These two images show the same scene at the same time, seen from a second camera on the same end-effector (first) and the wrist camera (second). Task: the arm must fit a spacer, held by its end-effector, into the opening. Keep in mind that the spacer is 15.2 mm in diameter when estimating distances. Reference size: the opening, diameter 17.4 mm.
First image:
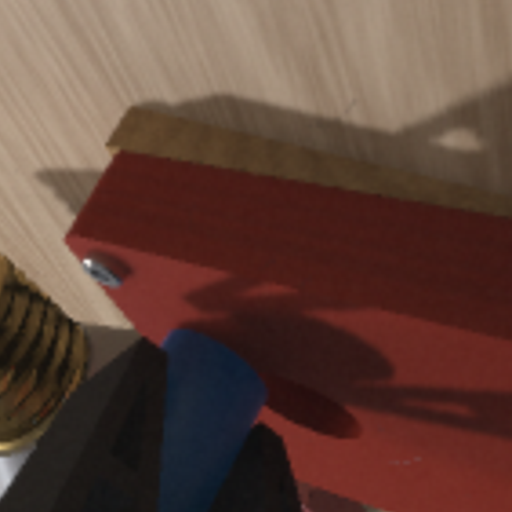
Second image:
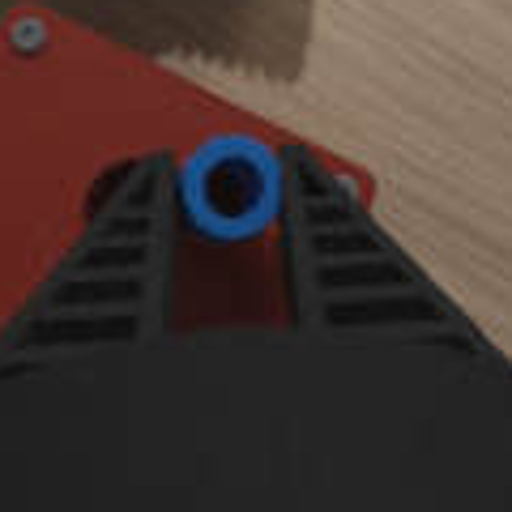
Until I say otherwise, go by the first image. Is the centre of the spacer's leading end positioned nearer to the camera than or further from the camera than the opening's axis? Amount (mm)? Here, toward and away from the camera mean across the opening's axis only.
6.2 mm nearer

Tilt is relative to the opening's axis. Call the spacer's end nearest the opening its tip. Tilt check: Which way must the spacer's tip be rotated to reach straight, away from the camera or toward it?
The tip must be rotated 4° toward the camera.

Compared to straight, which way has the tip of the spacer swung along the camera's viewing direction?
Away from the camera

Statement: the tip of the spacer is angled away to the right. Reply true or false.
true

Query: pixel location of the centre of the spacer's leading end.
[216, 366]

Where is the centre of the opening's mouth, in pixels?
[302, 406]

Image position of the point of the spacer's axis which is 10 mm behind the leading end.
[175, 438]

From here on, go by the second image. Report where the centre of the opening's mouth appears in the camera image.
[135, 211]

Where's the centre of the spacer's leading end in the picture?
[218, 196]

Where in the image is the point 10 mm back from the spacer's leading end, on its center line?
[225, 191]

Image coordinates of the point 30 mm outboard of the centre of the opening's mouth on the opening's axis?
[117, 201]

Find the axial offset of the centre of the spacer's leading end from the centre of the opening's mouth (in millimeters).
2.0

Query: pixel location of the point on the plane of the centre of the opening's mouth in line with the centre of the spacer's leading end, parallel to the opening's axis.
[218, 196]

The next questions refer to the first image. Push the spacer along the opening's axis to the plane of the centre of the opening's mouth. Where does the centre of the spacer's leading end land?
[222, 352]

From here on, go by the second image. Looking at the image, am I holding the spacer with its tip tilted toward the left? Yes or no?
Yes

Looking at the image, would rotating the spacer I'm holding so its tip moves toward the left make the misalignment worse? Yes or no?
Yes

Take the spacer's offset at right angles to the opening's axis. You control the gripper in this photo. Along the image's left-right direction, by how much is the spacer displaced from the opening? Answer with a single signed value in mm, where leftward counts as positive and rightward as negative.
-13.6 mm

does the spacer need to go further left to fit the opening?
yes
